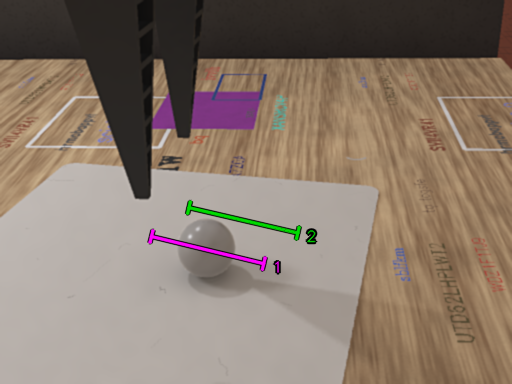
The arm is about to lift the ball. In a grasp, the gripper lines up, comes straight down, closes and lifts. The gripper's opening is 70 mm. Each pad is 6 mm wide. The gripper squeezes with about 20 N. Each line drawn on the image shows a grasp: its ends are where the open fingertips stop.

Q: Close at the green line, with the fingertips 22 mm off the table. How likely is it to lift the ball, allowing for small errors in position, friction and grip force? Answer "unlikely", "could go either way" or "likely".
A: unlikely
